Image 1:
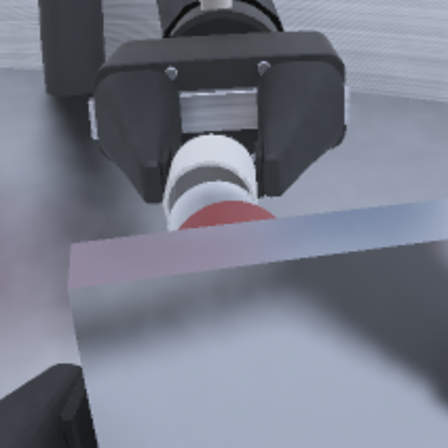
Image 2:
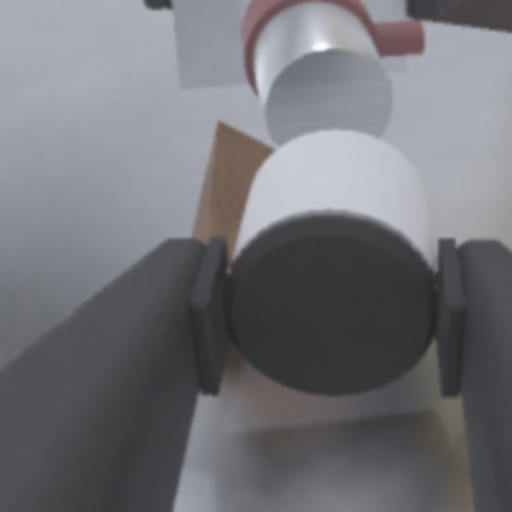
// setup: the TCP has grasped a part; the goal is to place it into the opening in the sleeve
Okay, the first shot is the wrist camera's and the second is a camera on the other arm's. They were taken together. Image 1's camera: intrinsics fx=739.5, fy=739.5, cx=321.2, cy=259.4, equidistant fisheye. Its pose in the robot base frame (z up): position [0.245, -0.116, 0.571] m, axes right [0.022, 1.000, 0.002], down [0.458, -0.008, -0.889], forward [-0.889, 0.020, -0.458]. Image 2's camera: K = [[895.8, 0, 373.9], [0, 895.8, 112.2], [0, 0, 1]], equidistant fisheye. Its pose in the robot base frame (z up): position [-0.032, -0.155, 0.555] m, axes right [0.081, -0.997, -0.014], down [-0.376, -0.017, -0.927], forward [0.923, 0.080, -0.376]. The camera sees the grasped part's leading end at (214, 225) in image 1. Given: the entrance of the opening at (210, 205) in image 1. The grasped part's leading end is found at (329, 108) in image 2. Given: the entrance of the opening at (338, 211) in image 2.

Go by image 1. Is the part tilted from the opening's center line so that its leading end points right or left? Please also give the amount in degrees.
left, 10°
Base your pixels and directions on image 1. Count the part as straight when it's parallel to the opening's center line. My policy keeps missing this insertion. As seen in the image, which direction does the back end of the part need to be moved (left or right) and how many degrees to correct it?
Left, 10 degrees
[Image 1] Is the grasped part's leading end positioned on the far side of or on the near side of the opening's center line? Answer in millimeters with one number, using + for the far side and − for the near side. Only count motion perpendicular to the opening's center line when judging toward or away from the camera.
-5
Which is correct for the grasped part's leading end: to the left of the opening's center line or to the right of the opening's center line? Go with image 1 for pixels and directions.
right
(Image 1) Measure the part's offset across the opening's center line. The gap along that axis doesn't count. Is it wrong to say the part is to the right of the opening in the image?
No
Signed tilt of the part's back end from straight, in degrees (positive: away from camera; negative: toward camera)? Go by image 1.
-5°
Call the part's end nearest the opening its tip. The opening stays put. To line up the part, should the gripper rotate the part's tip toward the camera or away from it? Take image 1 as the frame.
Rotate the tip 5° toward the camera.
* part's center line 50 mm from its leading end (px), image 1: (260, 328)
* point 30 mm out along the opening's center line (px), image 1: (205, 258)
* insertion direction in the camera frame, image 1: [-0.10, -0.45, 0.89]
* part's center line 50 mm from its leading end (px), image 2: (296, 4)
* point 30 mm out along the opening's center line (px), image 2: (345, 123)
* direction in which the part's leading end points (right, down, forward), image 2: [0.18, 0.44, -0.88]
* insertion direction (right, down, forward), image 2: [0.00, 0.38, -0.92]
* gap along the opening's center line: 24 mm
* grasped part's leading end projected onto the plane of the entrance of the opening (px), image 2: (320, 177)
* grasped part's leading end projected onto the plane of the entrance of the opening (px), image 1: (217, 186)
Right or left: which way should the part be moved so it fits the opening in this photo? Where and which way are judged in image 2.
right
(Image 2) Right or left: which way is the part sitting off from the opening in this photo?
left
